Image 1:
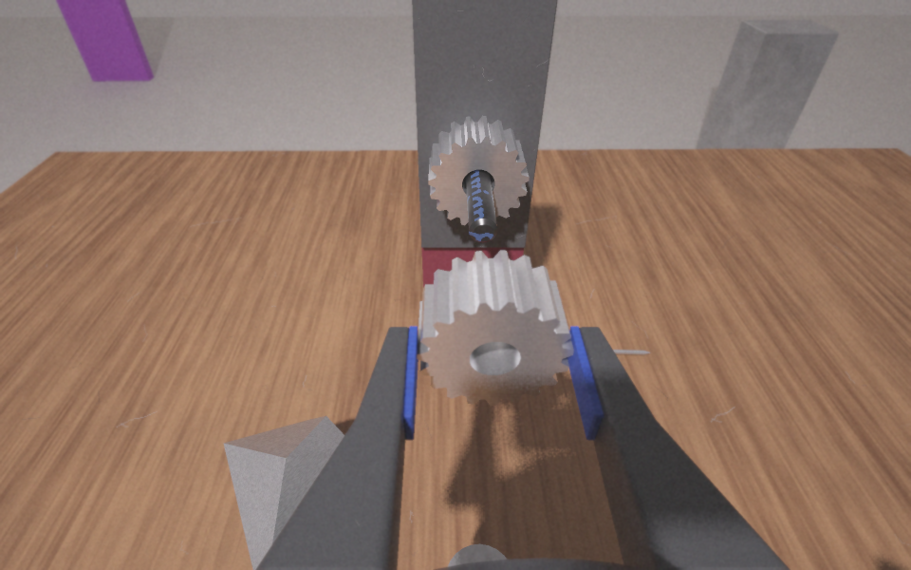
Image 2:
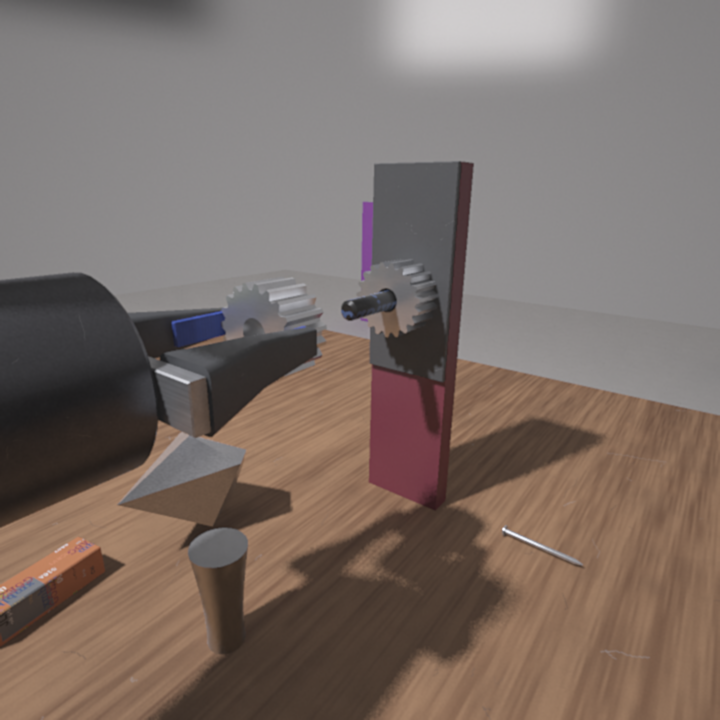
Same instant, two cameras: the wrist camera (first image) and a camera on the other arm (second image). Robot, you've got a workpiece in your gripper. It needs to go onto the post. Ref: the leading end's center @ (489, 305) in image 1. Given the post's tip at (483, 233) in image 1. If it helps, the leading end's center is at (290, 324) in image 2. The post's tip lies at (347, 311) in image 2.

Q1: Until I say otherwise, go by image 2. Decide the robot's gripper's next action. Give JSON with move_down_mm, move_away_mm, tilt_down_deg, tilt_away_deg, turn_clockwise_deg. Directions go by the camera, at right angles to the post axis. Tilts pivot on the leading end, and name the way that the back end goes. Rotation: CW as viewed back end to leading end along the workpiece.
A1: {"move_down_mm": 0.9, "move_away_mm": -0.3, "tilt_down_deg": 0, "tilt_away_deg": 0, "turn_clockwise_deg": 0}
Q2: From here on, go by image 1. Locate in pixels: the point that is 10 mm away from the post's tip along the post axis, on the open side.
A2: (485, 248)
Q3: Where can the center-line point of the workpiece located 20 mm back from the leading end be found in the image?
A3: (494, 353)
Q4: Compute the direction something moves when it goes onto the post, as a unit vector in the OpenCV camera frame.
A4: [0.00, -0.65, 0.76]
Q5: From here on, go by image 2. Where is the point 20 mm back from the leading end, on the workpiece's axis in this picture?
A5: (257, 333)
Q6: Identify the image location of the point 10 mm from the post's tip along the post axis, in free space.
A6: (334, 314)
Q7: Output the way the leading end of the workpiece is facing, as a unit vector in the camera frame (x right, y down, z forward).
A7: [0.60, -0.25, 0.76]
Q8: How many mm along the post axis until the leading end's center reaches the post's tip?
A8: 41.2 mm
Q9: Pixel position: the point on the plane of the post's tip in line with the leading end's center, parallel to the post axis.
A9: (346, 309)
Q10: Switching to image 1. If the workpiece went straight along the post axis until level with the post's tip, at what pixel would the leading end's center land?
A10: (482, 231)
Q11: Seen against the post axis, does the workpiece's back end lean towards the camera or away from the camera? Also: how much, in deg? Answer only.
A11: 0°
